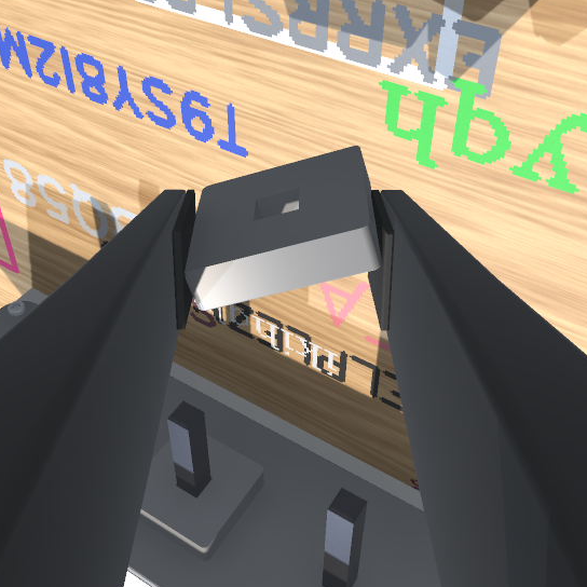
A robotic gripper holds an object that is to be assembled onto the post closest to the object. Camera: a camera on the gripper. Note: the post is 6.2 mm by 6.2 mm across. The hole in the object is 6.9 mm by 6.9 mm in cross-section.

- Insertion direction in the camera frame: [0.01, 0.75, 0.66]
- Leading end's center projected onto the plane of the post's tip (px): (287, 500)
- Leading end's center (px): (290, 243)
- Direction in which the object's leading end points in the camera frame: [0.31, 0.83, 0.46]

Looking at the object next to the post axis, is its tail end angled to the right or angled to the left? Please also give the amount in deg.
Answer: 18° left

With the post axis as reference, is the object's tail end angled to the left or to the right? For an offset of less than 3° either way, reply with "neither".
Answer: Left
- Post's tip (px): (347, 503)
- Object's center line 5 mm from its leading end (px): (280, 215)
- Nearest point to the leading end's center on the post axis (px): (374, 245)
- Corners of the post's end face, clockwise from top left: (343, 489), (363, 500), (352, 518), (331, 506)

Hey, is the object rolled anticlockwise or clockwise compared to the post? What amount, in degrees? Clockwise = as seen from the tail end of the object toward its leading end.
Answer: 32° anticlockwise

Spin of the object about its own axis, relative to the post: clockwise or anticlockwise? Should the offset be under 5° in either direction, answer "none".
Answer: Anticlockwise
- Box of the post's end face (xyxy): [331, 489, 363, 518]

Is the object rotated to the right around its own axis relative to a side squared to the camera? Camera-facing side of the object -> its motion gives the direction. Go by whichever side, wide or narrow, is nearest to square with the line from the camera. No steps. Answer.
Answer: No

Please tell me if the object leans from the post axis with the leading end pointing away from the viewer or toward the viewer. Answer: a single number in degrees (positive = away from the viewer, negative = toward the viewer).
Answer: -10

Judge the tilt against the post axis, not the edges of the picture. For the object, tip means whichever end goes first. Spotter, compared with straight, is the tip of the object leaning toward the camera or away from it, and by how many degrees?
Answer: Toward the camera, 10°
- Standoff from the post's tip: 73 mm
